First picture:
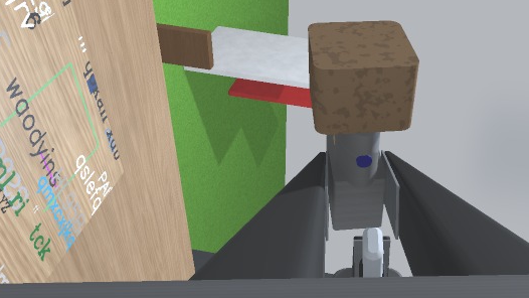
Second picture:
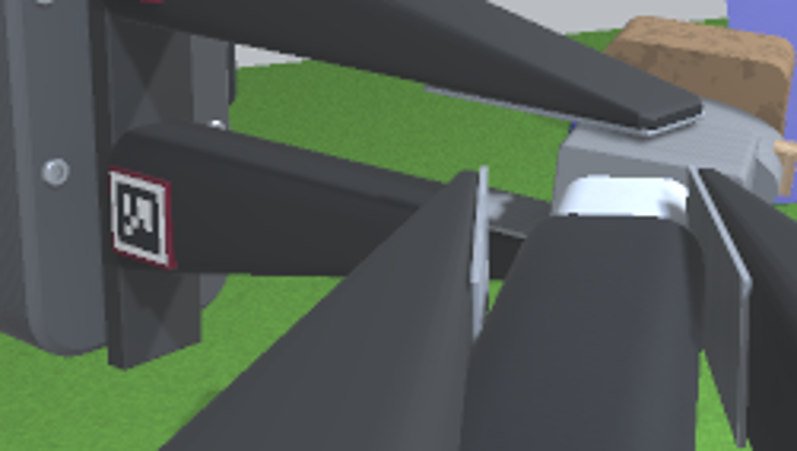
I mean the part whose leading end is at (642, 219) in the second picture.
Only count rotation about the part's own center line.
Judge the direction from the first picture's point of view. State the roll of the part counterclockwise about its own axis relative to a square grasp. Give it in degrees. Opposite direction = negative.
5.5
